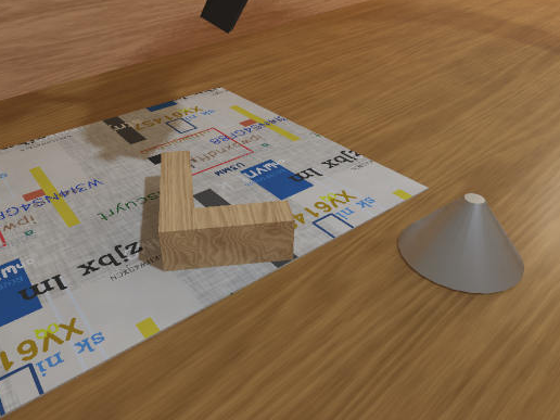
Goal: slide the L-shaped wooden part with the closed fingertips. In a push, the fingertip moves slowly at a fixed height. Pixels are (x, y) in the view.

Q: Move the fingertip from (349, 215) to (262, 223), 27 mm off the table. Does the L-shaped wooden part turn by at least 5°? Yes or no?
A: Yes

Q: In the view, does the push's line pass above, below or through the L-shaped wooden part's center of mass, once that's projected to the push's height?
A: Below it

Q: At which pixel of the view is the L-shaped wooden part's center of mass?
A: (201, 214)
